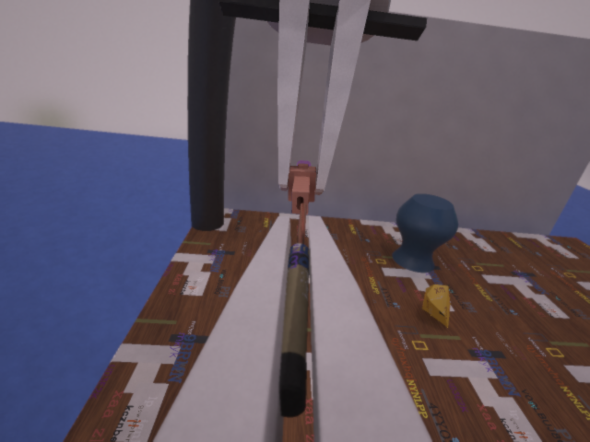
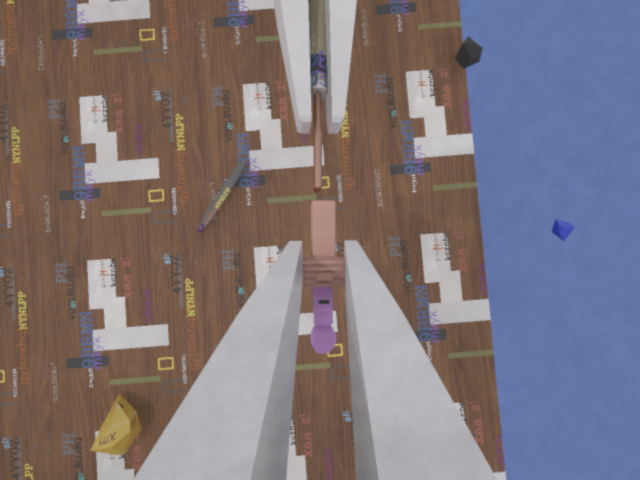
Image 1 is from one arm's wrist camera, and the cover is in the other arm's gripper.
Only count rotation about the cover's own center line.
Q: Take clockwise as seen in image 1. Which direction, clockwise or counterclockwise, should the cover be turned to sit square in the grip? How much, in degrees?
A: Clockwise, 4.8°
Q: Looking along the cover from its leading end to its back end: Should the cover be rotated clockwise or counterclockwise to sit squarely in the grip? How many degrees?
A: Clockwise, 4.8°
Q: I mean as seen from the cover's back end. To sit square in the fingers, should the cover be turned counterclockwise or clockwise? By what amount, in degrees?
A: Counterclockwise, 4.8°
